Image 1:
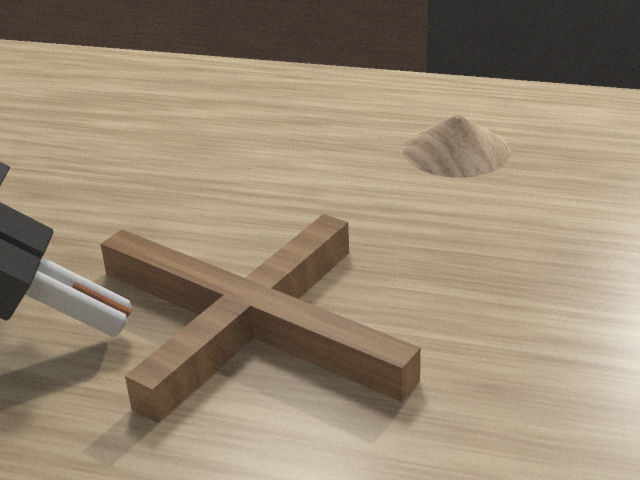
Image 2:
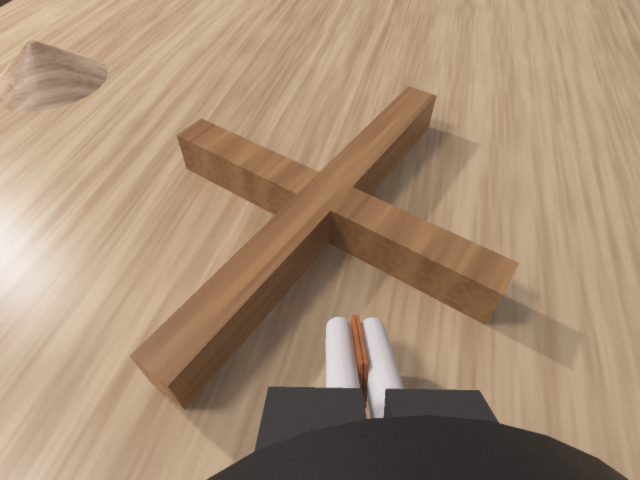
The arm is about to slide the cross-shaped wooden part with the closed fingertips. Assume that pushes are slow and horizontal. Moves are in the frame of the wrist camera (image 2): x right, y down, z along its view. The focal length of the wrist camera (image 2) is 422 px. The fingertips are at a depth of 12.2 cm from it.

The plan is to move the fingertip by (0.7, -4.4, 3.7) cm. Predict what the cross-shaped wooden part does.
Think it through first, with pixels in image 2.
The push goes from (354, 333) to (365, 196).
In image 2, it goes mostly up.
The center of mass is at (324, 207).
The push's line passes right of the center of mass.
Pushing up, right of the center of mass, turns it counterclockwise.
Answer: It slides, and turns counterclockwise by about 15° (seen from above).
